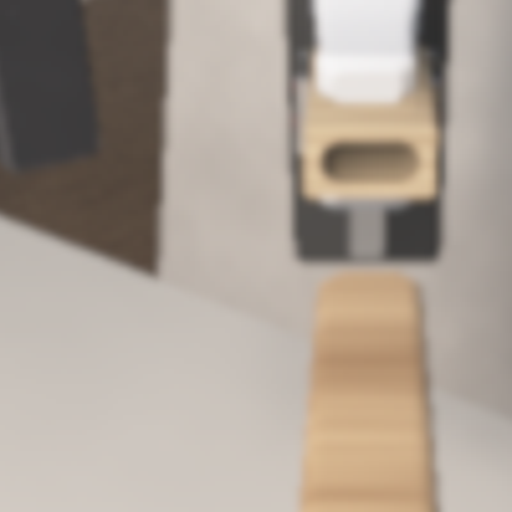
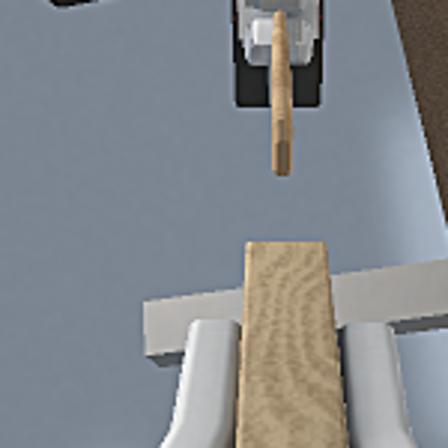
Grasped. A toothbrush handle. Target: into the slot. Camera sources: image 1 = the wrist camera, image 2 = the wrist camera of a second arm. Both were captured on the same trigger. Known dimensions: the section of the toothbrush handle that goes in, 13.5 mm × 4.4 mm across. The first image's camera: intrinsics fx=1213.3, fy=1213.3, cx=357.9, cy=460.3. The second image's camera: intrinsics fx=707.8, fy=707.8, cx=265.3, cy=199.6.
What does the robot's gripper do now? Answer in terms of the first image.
It's lined up and straight, so slide it straight in.
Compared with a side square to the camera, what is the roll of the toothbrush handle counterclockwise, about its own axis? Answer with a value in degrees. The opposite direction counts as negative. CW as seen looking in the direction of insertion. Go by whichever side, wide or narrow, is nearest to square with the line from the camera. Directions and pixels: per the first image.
0.0
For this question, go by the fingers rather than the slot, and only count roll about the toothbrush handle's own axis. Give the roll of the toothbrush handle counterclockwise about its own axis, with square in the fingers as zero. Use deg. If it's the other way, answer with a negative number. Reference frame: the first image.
0.0
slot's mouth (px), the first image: (370, 162)
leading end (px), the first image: (369, 279)
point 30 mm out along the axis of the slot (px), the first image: (369, 242)
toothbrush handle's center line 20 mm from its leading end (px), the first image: (369, 355)
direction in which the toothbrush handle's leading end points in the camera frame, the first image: [0.01, -0.57, 0.82]
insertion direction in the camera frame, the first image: [0.01, -0.57, 0.82]
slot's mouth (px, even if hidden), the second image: (286, 296)
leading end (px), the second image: (282, 158)
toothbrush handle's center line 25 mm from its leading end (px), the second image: (281, 103)
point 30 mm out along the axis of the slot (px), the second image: (283, 189)
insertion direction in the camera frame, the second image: [-0.01, 0.55, -0.83]
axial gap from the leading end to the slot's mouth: 42 mm
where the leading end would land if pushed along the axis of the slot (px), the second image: (286, 296)
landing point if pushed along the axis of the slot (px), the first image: (370, 162)
